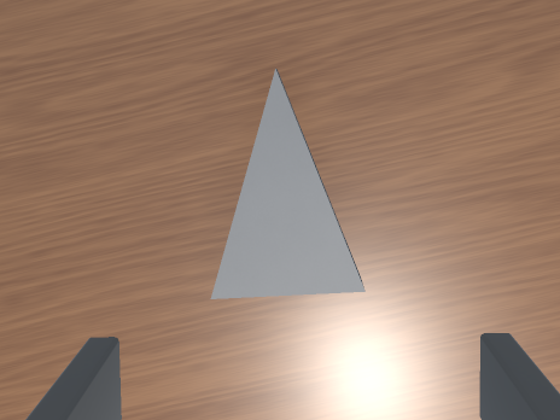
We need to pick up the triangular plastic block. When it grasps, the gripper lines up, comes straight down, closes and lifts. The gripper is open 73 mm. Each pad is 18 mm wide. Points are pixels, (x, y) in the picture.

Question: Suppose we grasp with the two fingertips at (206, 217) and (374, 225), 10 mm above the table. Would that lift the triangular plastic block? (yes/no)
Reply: yes
